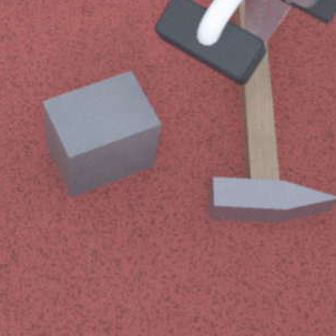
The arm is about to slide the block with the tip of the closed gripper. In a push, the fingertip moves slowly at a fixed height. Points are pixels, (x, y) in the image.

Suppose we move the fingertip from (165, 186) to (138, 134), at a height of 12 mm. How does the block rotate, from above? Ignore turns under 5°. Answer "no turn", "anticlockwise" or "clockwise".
anticlockwise
